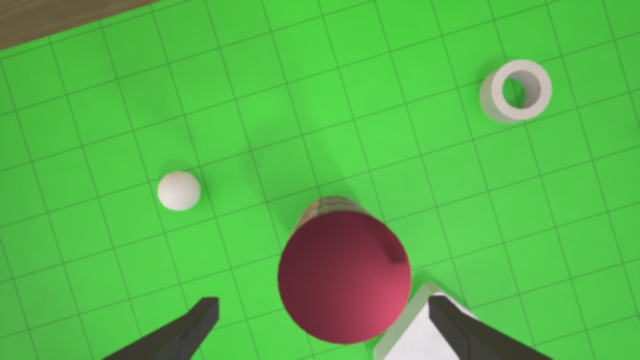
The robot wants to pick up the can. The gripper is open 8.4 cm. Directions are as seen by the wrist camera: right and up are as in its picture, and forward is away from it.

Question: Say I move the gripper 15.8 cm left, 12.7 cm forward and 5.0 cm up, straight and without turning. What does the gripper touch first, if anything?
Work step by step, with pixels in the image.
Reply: Path of the gripper's tip: [323, 307] to [129, 181]
Height above the table: 14.8 cm to 2.2 cm
After 4.5 cm, a finger hits the can at [340, 253].
Answer: The can
